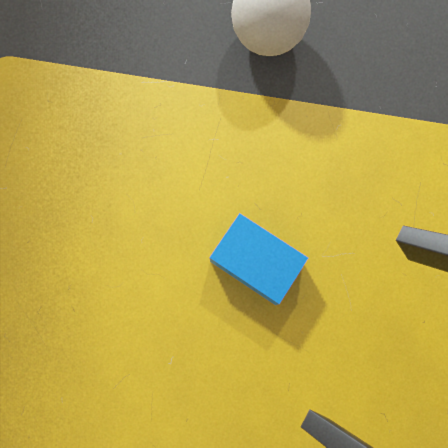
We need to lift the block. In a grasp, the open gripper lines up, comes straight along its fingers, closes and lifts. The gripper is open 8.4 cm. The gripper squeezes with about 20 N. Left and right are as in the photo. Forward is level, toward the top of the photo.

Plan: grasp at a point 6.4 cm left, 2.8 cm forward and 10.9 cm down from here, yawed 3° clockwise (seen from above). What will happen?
A finger hits the block on the way in.
